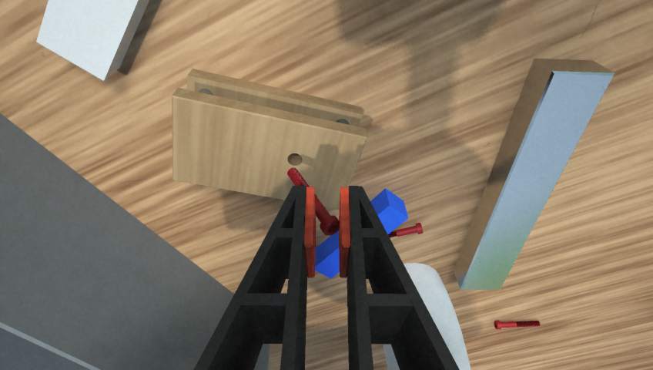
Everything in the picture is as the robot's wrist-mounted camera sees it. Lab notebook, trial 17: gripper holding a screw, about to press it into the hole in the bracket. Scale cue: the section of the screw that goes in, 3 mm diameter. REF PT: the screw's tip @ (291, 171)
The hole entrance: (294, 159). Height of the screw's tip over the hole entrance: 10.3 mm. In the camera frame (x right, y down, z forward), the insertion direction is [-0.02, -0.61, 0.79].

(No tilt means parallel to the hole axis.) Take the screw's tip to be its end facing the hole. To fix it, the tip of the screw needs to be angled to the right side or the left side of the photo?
It needs to be angled to the right side.
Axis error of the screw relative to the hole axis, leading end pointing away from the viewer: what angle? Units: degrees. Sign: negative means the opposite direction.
-1
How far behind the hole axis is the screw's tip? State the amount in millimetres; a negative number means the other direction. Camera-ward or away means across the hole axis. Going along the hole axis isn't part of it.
-2.8
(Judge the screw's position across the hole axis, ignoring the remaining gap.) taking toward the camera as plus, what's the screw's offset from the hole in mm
+2.8 mm
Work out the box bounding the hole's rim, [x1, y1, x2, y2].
[287, 153, 302, 165]
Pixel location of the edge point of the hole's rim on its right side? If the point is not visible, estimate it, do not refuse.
(302, 160)
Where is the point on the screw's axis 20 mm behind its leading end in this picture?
(326, 219)
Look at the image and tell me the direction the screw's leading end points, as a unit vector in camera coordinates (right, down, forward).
[-0.47, -0.59, 0.65]
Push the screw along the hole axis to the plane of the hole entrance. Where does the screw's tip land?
(294, 151)
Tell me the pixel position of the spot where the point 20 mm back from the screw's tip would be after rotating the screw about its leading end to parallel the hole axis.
(286, 222)
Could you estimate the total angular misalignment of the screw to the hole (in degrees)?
27°
